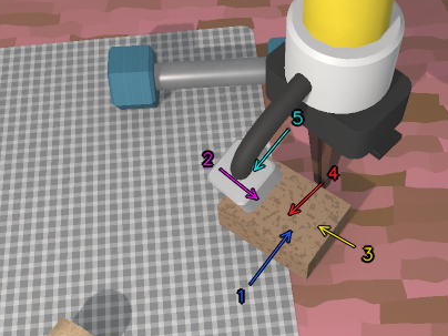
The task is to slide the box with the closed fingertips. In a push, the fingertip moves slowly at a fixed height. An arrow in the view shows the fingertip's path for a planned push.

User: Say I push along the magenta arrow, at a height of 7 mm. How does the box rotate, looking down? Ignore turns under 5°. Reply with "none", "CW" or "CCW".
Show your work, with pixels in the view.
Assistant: The push goes from [220, 169] to [256, 198].
In the view, it goes mostly right.
The center of mass is at [283, 214]. Projected to the push's height, it's at [283, 219].
The push's line passes through the center of mass.
Pushing right, through the center of mass, slides it with almost no turn.
Answer: none
